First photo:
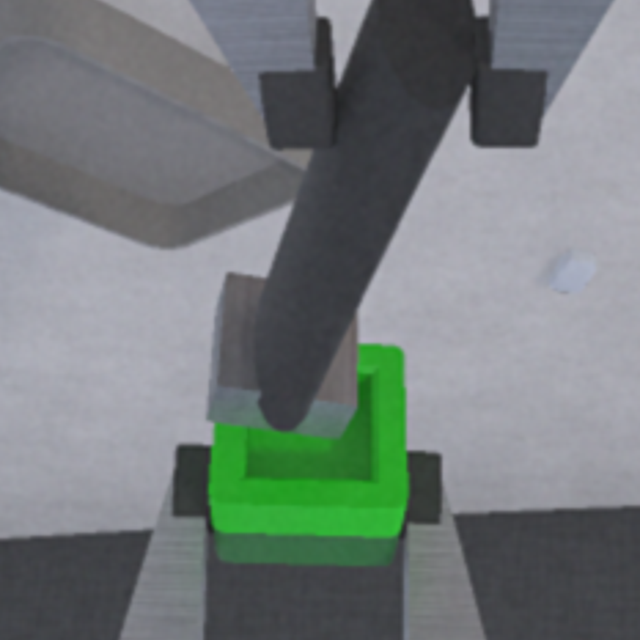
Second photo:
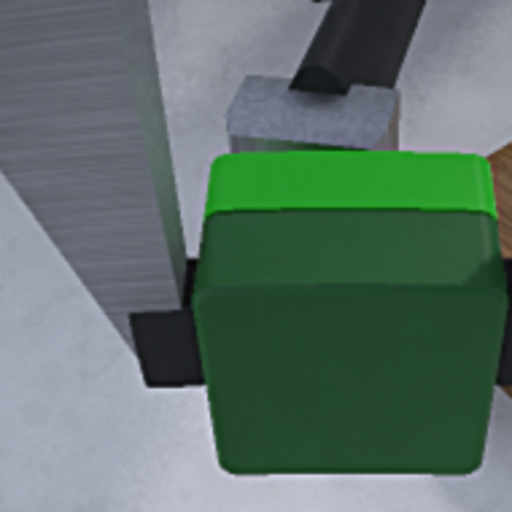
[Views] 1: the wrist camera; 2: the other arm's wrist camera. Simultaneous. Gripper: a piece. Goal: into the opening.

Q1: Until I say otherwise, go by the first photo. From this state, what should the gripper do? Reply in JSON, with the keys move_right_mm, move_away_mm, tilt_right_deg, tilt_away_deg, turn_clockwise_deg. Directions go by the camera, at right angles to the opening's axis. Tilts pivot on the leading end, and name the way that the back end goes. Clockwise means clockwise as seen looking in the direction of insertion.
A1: {"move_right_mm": 6.3, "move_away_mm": 0.1, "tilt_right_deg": -12, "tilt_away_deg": 0, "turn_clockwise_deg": 0}
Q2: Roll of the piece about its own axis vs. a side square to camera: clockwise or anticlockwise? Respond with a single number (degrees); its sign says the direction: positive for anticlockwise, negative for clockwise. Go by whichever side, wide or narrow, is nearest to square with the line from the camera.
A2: +16
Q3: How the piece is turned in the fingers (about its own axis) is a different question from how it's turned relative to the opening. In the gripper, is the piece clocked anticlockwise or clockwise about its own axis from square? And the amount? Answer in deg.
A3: 0°
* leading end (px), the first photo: (272, 381)
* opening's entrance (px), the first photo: (310, 420)
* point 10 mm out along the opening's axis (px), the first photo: (312, 388)
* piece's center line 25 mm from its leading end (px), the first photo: (310, 289)
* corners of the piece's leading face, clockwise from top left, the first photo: (220, 326), (328, 343), (326, 438), (212, 422)
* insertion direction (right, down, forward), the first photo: [-0.10, 0.38, 0.92]
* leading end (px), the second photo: (301, 194)
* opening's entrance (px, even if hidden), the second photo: (350, 252)
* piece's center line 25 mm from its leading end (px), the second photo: (342, 95)
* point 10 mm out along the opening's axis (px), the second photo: (350, 203)
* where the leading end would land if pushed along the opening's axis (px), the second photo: (299, 251)
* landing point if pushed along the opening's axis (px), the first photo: (272, 419)
